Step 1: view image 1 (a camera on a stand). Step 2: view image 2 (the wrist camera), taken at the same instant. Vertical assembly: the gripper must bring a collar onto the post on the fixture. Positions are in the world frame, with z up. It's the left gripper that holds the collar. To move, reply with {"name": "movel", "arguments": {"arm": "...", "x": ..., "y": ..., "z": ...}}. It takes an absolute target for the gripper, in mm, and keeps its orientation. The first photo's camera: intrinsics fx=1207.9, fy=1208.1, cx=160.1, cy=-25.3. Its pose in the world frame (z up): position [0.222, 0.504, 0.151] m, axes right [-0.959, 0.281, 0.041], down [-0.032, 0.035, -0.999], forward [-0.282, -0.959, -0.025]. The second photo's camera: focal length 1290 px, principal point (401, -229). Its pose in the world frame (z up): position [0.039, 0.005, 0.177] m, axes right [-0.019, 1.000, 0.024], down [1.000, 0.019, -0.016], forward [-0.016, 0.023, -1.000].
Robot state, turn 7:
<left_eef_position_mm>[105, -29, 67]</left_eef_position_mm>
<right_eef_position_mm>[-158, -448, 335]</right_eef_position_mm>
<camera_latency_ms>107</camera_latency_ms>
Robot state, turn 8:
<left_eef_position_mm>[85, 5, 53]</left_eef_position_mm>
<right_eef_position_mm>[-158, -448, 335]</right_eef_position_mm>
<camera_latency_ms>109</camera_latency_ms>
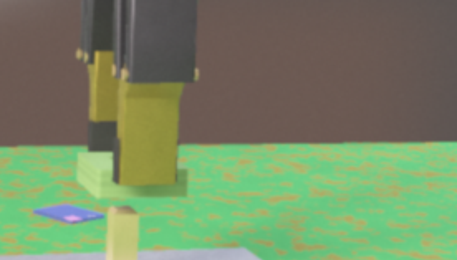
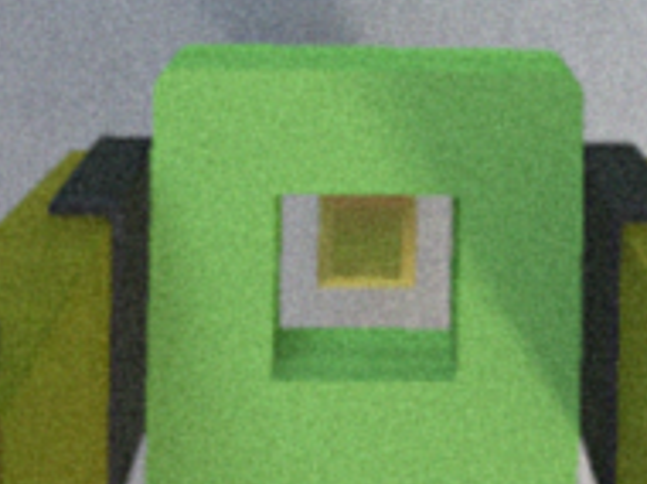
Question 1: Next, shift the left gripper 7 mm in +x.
{"name": "movel", "arguments": {"arm": "left", "x": 92, "y": 5, "z": 53}}
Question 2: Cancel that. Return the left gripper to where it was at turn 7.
{"name": "movel", "arguments": {"arm": "left", "x": 105, "y": -29, "z": 67}}
